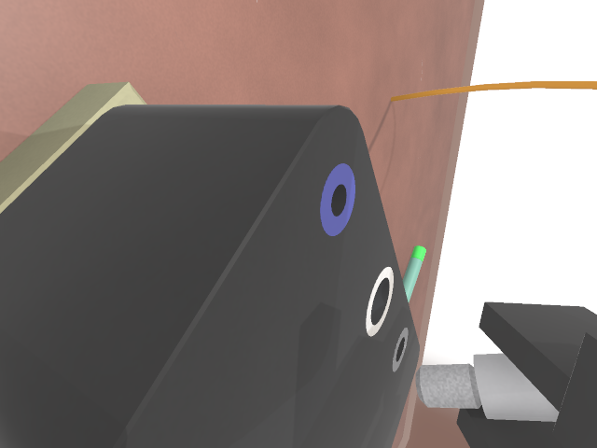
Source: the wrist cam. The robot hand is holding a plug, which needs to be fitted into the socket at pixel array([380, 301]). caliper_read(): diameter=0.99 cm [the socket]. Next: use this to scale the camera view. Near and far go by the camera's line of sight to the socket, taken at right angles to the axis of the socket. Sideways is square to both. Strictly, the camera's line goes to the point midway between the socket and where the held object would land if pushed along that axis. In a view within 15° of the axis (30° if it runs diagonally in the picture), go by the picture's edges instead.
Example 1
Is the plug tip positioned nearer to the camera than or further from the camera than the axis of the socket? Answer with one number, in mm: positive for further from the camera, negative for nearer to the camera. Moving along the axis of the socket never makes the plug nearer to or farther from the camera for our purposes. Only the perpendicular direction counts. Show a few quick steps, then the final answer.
Tip at (419, 385), socket at (380, 301)
Gap along the axis ≈ 7.2 mm
Pushed straight in, it lands at (391, 373)
Its miss has a component of 31.0 px further from the camera
Scale that way ≈ 1.05 px/mm
Offset = 31.0 / 1.05 = 29.5 mm
Answer: +29.5
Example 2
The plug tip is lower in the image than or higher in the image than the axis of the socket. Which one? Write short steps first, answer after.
Tip at (419, 385), socket at (380, 301)
Gap along the axis ≈ 7.2 mm
Pushed straight in, it lands at (391, 373)
Its miss has a component of 62.4 px toward the bottom of the picture
Scale that way ≈ 4.42 px/mm
Offset = 62.4 / 4.42 = 14.1 mm
Answer: Lower
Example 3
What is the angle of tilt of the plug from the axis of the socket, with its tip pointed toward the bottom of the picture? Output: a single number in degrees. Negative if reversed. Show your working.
Tip at (419, 385)
20 mm back along its center line: (510, 385)
If it were straight, that would be at (511, 425)
The difference has a component of 38.0 px toward the top of the picture
At about 4.72 px/mm, that's 38.0 / 4.72 = 8.1 mm
Its tail end leans asin(8.1 / 20) = 24° that way, so its tip points toward the bottom of the picture
Answer: +24
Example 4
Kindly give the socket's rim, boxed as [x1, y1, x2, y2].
[370, 277, 389, 325]
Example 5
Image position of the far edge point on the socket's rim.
(386, 305)
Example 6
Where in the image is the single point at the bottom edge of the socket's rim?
(373, 324)
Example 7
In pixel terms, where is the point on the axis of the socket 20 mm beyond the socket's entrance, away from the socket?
(492, 337)
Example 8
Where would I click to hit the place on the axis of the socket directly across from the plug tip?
(416, 312)
